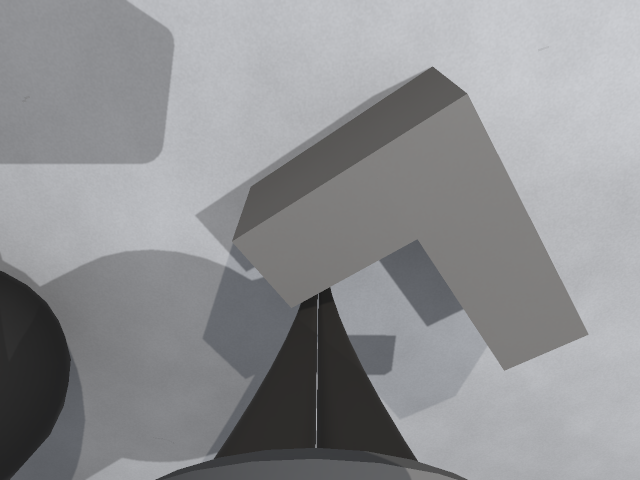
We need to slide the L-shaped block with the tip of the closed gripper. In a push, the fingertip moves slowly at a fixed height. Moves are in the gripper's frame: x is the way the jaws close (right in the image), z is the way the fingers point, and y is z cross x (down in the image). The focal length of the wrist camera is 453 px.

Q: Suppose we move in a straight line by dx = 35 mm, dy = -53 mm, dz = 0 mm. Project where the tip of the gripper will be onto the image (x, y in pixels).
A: [452, 131]

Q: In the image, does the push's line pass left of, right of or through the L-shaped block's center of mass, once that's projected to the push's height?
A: Left of it

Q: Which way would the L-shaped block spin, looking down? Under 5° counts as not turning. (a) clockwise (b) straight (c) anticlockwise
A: a
